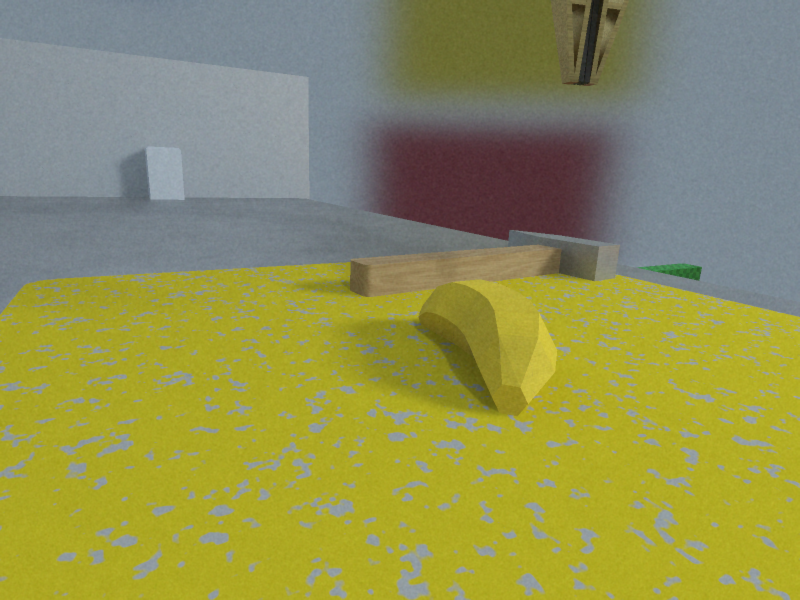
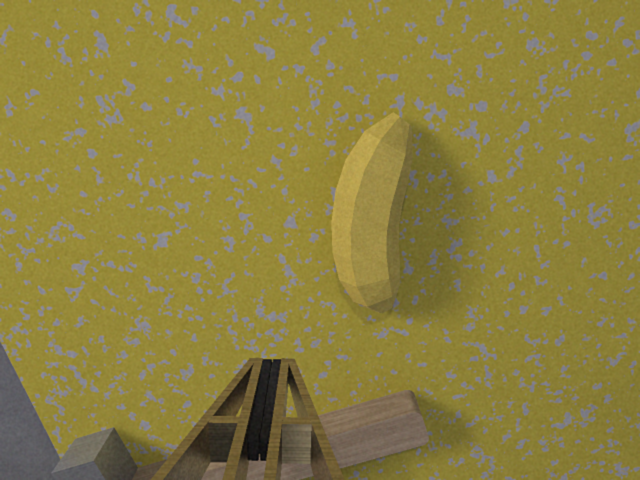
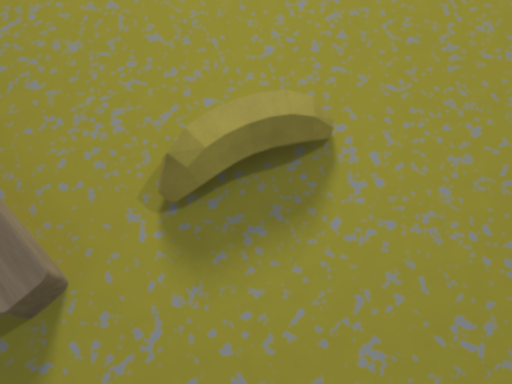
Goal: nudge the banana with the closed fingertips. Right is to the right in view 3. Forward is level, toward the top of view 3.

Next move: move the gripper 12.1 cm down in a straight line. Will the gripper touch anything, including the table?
Yes
